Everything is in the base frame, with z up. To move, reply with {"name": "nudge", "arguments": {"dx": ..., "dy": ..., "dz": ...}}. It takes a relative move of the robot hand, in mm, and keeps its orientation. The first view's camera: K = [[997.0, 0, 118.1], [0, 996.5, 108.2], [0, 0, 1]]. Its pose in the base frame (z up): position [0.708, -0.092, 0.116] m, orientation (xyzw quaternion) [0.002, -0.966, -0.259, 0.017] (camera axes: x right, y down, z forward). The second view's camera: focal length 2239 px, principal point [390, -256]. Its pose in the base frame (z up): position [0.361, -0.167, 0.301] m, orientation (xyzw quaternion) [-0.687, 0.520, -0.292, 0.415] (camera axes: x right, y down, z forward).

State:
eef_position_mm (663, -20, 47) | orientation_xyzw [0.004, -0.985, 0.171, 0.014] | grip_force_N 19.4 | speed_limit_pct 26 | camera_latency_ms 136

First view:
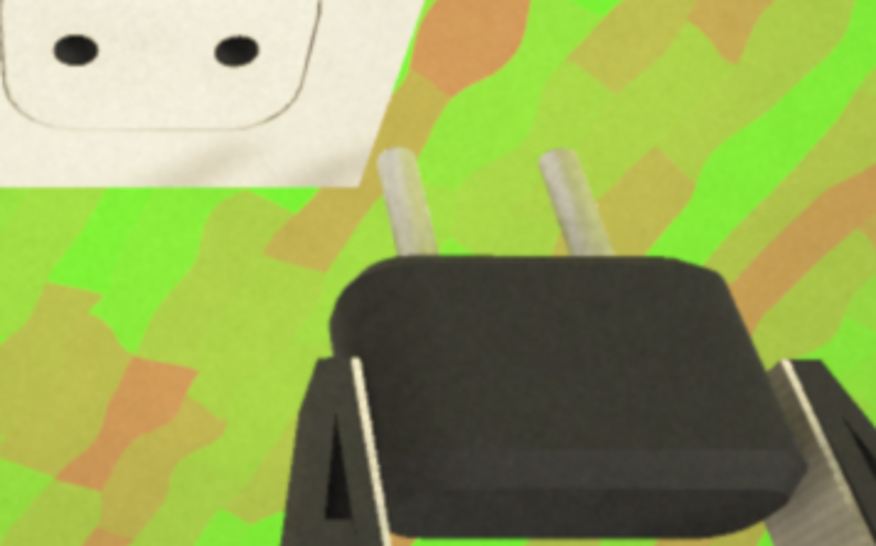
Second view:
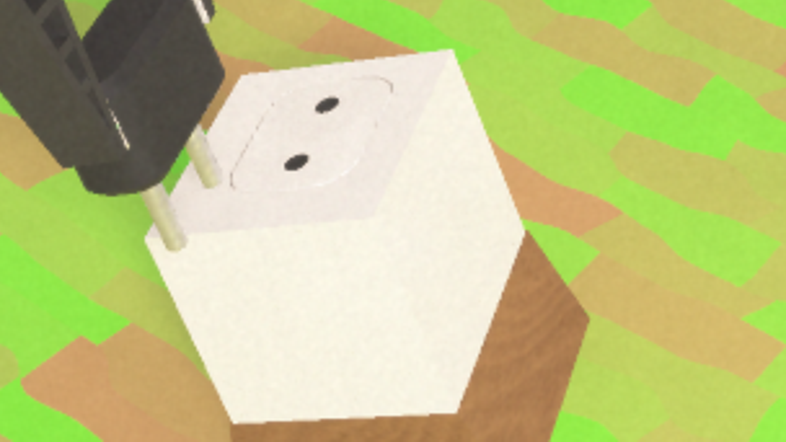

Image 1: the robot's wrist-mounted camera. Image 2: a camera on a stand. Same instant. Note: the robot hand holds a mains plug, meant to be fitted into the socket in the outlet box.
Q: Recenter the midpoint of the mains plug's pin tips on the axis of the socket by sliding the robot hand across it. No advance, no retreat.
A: {"name": "nudge", "arguments": {"dx": 37, "dy": -7, "dz": 2}}
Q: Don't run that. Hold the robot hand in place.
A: {"name": "nudge", "arguments": {"dx": 0, "dy": 0, "dz": 0}}
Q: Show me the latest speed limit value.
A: 26%
